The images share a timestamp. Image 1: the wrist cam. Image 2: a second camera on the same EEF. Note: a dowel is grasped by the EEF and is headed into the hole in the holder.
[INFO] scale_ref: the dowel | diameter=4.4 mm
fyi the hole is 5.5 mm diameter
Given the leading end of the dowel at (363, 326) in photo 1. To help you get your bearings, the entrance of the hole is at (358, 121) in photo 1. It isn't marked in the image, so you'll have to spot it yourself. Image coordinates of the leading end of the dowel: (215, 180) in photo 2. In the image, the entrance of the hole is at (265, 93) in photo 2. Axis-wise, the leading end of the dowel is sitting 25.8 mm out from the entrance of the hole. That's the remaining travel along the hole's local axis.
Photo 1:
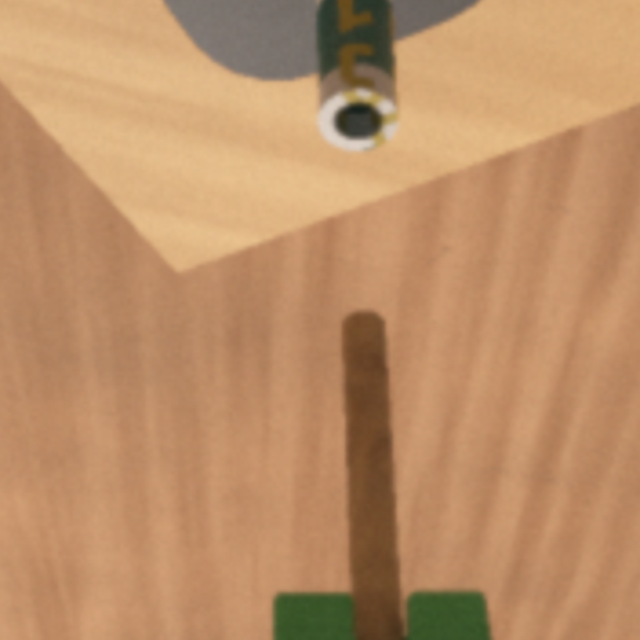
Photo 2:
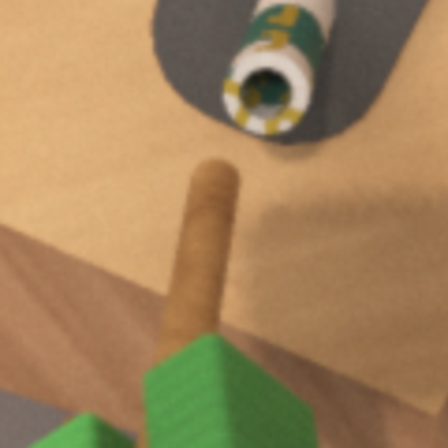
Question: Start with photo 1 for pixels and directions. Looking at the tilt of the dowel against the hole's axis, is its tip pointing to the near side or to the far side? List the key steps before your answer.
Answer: Tip at (363, 326)
30 mm back along its center line: (375, 573)
If it were straight, that would be at (371, 594)
The difference has a component of 19.2 px to the near side
At about 5.57 px/mm, that's 19.2 / 5.57 = 3.4 mm
Its rear end leans asin(3.4 / 30) = 7° that way, so its tip points to the far side
Answer: Far side

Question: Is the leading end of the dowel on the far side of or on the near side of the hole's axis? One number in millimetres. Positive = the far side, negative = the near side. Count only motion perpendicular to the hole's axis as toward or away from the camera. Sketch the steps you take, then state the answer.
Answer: Photo 1: tip at (363, 326), hole at (358, 121)
Photo 2: tip at (215, 180), hole at (265, 93)
Let g be the gap along the axis, d the offset away from photo 1's camera, and s the offset to the right in photo 1
s ≈ -0.1 mm
In photo 1 it looks 19.4 mm out along the axis: 0.7 g + 0.71 d = 19.4
In photo 2 it looks -1.5 mm across the axis (right is positive): -0.87 d - 0.5 s = -1.5
Solving: g = 25.9 mm, d = 1.8 mm
Answer: 1.8

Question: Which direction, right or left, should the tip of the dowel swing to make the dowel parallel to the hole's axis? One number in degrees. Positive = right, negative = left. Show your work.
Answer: Tip at (363, 326)
30 mm back along its center line: (375, 573)
If it were straight, that would be at (371, 594)
The difference has a component of 3.9 px right
At about 11.28 px/mm, that's 3.9 / 11.28 = 0.3 mm
Its rear end leans asin(0.3 / 30) = 1° that way, so its tip points left
Answer: 1

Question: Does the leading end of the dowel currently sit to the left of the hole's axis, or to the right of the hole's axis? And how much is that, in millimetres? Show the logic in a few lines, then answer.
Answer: Tip at (363, 326), hole at (358, 121)
Gap along the axis ≈ 25.8 mm
Pushed straight in, it lands at (357, 133)
Its miss has a component of 1.0 px left
Scale that way ≈ 9.35 px/mm
Offset = 1.0 / 9.35 = 0.1 mm
Answer: 0.1 mm left

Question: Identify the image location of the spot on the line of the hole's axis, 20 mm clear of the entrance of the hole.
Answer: (362, 268)

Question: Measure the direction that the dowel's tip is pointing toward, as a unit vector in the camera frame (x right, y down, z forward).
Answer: [-0.04, -0.80, 0.60]

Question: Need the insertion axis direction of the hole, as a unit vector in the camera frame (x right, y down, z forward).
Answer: [-0.03, -0.86, 0.50]

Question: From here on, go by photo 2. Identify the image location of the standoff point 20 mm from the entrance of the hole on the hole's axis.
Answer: (237, 170)

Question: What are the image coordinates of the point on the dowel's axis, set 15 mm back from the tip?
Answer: (199, 269)

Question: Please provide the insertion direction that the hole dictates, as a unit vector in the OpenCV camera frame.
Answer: [0.24, -0.54, 0.80]

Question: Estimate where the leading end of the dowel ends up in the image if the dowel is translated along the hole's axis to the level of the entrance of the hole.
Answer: (255, 79)

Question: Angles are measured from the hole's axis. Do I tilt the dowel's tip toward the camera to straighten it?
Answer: No.

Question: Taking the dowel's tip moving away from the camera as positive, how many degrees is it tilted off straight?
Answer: -4°
